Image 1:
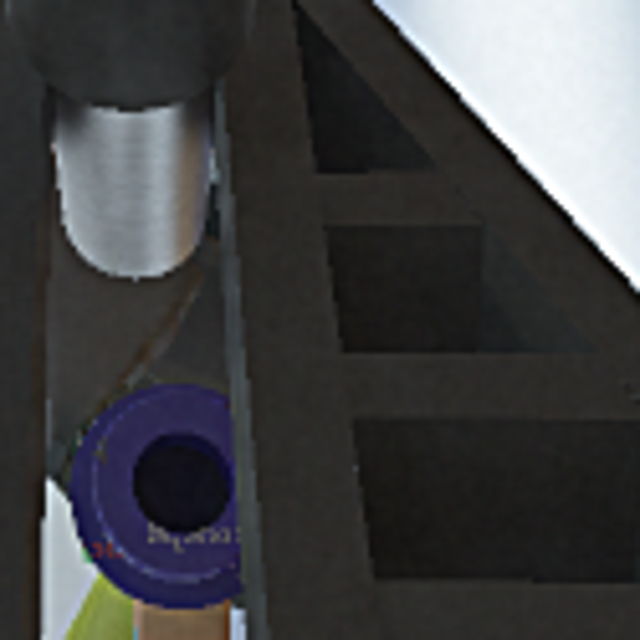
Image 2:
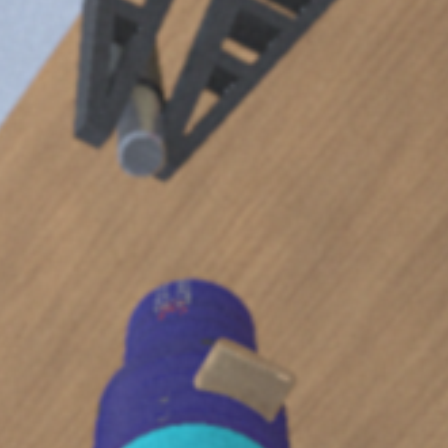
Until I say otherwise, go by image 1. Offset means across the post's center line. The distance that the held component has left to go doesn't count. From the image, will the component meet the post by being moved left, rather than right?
Yes
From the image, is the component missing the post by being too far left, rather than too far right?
No
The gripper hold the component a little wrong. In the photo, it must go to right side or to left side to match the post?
Left side
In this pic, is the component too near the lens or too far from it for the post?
Too near
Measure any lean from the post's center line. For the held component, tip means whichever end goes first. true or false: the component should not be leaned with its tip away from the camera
false
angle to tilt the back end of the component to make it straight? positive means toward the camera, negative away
+6°
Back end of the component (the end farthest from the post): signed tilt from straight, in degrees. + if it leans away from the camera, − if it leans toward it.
6°
